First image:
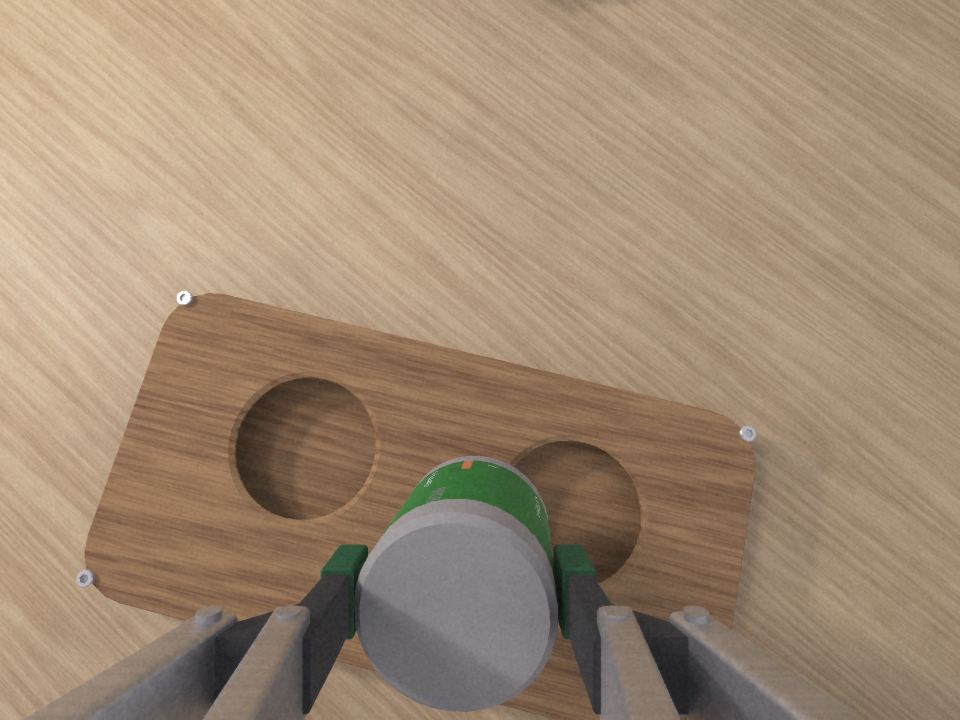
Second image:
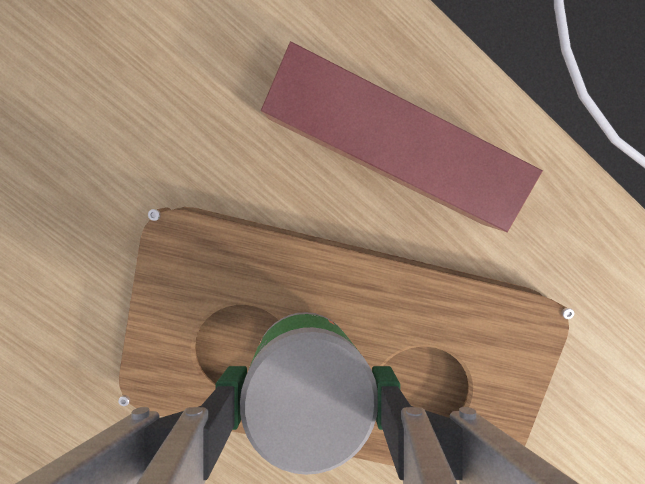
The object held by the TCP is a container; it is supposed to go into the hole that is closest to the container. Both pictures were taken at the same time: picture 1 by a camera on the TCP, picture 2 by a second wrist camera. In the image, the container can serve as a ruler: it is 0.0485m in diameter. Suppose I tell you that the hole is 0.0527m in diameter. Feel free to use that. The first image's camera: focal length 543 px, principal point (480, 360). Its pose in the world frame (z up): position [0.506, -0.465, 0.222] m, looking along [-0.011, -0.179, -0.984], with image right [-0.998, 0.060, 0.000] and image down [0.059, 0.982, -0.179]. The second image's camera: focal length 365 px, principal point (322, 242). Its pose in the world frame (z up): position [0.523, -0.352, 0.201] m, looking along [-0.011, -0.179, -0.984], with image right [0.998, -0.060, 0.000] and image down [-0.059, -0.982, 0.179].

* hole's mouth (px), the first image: (570, 513)
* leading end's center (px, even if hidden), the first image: (476, 524)
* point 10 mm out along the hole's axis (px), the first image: (574, 516)
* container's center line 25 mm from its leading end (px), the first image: (468, 556)
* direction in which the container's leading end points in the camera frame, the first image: [0.09, -0.06, 0.99]
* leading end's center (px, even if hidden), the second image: (304, 360)
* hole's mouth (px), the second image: (242, 351)
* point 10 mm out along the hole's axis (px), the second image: (238, 361)
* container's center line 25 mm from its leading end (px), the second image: (306, 375)
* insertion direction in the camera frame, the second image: [0.00, -0.18, 0.98]
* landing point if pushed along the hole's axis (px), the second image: (305, 347)
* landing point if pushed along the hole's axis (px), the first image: (476, 520)

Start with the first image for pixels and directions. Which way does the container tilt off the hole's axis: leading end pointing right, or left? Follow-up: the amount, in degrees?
5° right

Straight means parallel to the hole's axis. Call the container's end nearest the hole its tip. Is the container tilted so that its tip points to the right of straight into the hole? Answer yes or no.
yes

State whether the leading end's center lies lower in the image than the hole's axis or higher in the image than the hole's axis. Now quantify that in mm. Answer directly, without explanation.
2.4 mm lower

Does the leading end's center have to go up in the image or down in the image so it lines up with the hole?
up

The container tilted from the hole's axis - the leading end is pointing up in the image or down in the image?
up

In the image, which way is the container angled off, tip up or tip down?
Tip up
